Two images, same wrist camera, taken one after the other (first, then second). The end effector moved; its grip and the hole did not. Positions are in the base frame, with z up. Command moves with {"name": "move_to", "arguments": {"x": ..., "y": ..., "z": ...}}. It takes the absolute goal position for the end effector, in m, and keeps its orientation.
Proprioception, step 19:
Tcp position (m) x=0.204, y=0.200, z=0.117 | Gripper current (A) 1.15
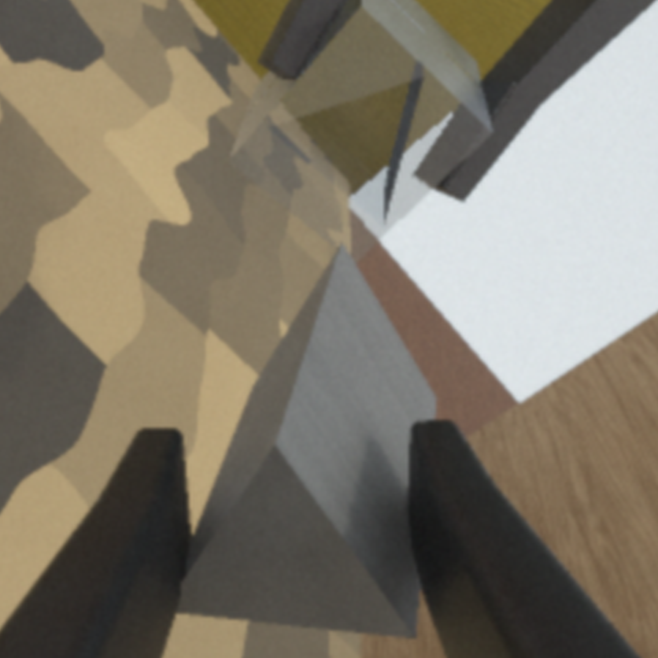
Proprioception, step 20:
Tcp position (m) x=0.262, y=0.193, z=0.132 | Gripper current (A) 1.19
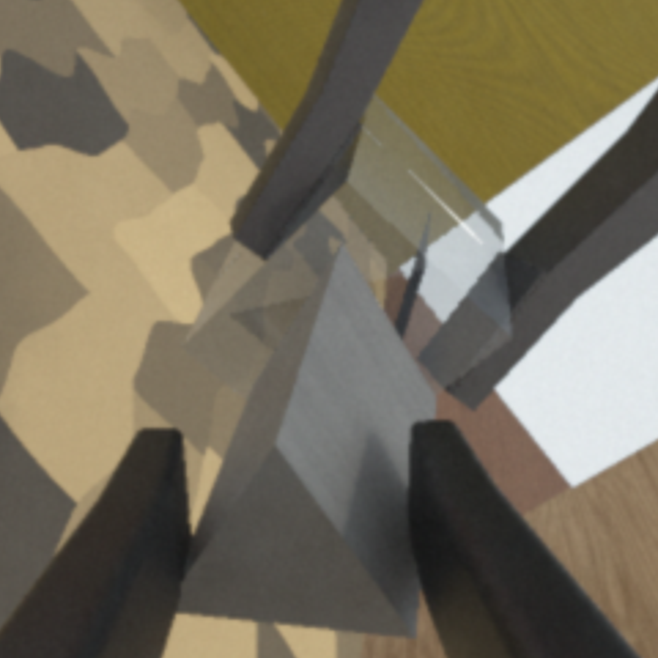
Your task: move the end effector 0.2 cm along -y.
{"name": "move_to", "arguments": {"x": 0.262, "y": 0.191, "z": 0.132}}
